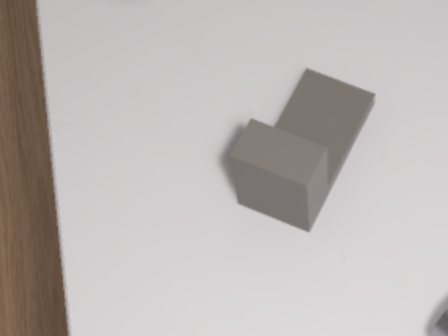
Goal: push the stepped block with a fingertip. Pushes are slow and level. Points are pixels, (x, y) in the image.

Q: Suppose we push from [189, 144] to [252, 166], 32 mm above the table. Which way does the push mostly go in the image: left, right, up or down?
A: right

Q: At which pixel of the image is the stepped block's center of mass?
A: [293, 160]

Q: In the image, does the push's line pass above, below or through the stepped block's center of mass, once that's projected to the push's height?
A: Below it

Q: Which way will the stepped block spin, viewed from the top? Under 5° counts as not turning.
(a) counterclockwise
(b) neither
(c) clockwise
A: a
